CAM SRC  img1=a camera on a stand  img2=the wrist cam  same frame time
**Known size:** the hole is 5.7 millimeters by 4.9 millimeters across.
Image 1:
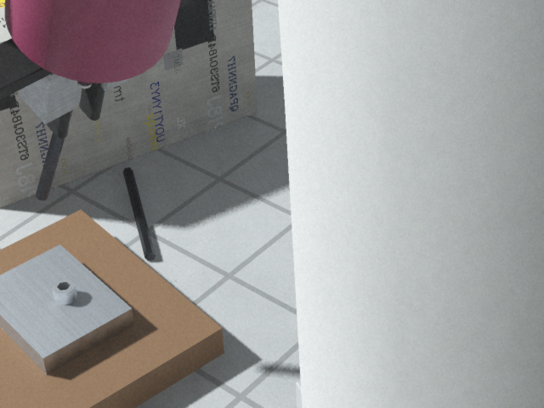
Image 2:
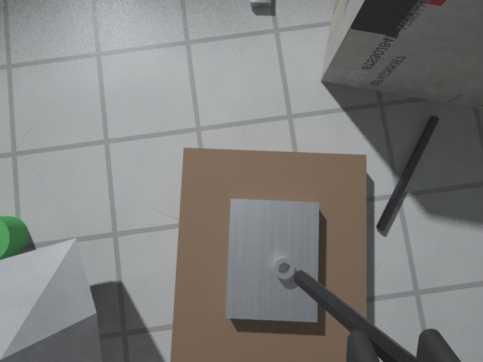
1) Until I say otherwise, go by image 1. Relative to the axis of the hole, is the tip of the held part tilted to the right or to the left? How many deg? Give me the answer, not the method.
left, 21.0°
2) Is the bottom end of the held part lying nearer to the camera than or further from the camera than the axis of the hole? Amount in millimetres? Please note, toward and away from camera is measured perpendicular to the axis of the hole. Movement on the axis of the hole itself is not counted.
further, 3.2 mm
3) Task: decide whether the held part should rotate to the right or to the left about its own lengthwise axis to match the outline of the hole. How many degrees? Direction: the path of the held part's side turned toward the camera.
left, 4.3°
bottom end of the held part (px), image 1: (41, 197)
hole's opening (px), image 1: (63, 286)
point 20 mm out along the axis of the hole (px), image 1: (56, 250)
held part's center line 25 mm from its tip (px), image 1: (55, 147)
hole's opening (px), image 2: (284, 268)
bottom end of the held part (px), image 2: (299, 277)
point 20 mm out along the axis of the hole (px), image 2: (290, 275)
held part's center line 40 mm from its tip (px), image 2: (382, 345)
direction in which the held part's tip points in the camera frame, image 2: [-0.29, -0.10, 0.95]
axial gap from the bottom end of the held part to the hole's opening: 45.6 mm
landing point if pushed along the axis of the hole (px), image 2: (283, 260)
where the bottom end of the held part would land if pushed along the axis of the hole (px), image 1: (58, 282)
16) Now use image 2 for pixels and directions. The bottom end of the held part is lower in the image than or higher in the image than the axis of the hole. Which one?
higher
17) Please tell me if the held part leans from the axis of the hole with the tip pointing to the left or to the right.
left
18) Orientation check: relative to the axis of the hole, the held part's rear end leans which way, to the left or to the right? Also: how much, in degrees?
right, 17.2°
